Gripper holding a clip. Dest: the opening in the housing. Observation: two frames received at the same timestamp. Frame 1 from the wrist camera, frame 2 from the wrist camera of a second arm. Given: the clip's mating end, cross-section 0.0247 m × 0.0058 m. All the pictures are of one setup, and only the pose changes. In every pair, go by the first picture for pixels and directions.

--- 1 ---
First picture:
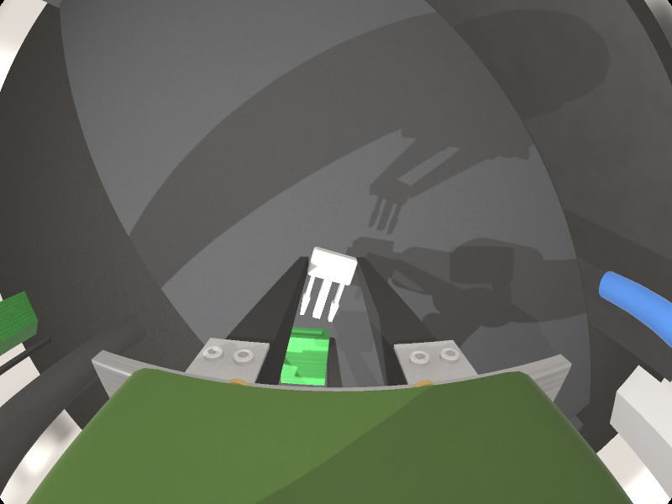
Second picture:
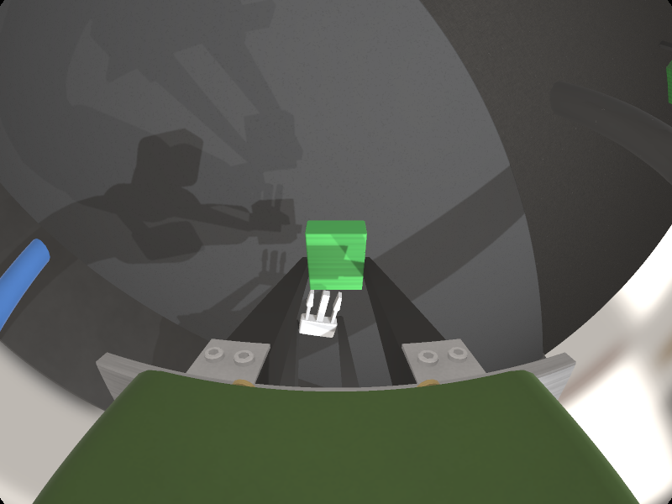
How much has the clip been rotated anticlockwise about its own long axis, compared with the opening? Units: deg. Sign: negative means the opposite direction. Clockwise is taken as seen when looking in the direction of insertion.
0
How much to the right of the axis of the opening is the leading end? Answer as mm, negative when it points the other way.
6.7
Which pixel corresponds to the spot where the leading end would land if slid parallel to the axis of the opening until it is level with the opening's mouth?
(315, 331)
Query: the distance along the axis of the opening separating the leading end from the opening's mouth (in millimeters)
12.6

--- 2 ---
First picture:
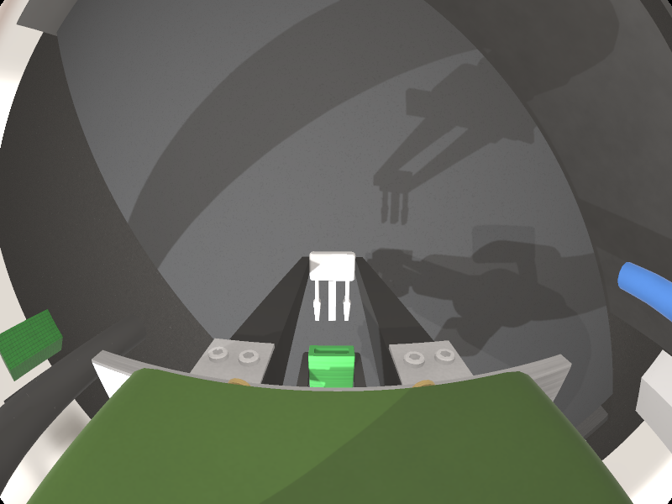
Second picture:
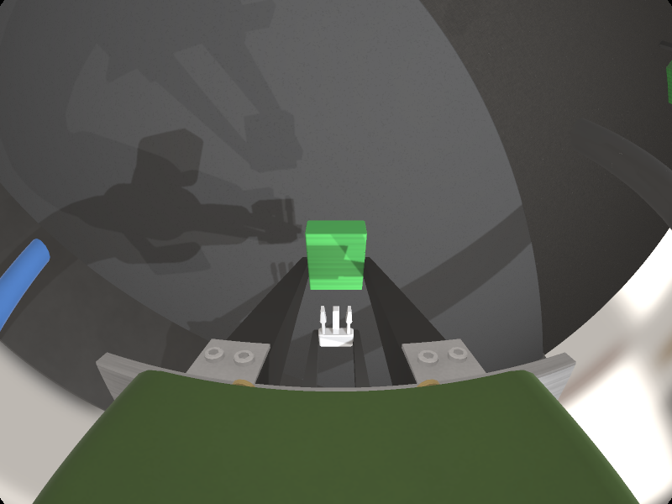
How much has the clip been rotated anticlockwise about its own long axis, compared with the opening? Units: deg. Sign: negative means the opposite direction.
0
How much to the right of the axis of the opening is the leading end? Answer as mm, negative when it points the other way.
0.0
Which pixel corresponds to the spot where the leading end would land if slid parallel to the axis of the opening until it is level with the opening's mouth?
(331, 350)
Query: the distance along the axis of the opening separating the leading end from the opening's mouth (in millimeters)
27.1

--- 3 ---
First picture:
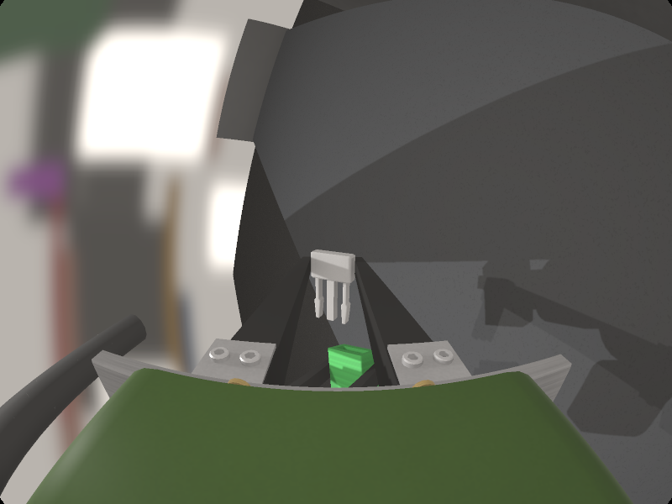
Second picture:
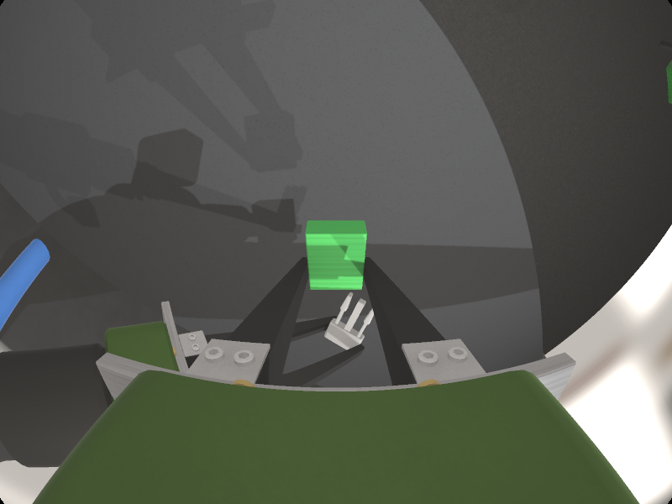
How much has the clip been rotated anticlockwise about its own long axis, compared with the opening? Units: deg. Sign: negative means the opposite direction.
27
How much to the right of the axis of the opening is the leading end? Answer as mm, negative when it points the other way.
-11.6
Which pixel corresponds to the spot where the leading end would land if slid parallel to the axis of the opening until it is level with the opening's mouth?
(333, 345)
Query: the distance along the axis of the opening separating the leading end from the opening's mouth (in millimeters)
18.8
